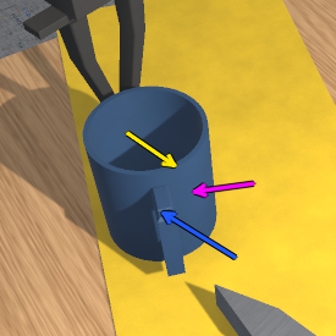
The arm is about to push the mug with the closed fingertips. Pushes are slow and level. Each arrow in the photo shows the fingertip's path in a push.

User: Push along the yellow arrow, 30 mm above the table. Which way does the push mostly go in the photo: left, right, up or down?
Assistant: right

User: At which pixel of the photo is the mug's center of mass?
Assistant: [157, 188]

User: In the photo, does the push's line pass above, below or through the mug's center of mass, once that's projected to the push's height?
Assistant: Above it

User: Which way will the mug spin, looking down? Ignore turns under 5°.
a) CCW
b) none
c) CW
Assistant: c
